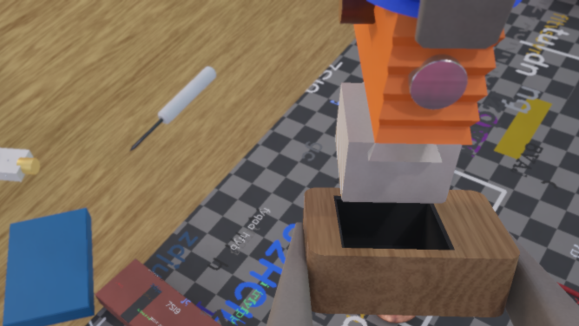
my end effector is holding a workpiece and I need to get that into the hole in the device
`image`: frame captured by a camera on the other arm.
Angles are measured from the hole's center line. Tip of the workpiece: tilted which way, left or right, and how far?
3° to the left
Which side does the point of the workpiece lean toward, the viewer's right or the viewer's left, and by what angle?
The viewer's left, 3°
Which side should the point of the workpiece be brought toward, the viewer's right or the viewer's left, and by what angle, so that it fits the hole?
The viewer's right, 3°
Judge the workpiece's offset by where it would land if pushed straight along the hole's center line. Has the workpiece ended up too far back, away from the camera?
Yes
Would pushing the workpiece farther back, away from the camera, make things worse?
Yes
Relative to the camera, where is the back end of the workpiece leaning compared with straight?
Toward the camera
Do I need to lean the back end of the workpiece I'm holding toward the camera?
No.
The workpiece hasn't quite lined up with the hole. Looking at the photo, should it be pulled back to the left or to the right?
It should be pulled back to the right.
